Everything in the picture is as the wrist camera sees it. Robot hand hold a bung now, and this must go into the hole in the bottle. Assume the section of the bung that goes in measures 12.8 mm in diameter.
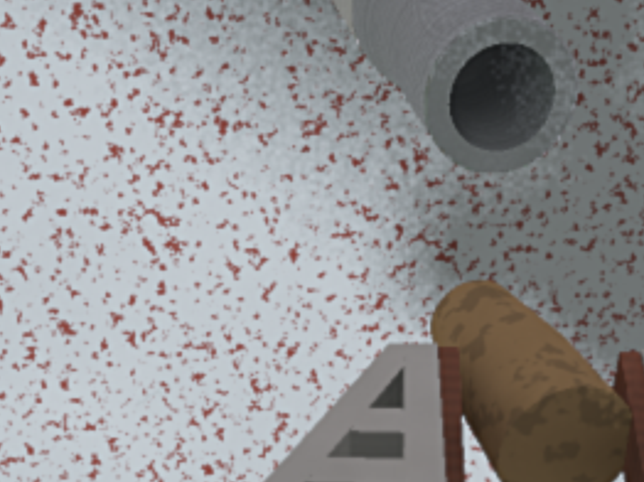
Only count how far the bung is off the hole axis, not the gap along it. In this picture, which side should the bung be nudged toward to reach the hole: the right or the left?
It should be nudged toward the right.
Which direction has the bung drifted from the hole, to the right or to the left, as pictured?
It has drifted to the left.
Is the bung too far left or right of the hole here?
left
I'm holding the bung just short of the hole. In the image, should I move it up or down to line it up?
up
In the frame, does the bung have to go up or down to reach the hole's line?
It has to go up in the frame.
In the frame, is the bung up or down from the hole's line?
It's down from the line in the frame.
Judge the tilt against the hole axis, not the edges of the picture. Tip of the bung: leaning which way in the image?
Left
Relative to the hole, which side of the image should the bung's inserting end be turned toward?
Right
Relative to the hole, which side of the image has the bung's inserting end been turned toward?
Left
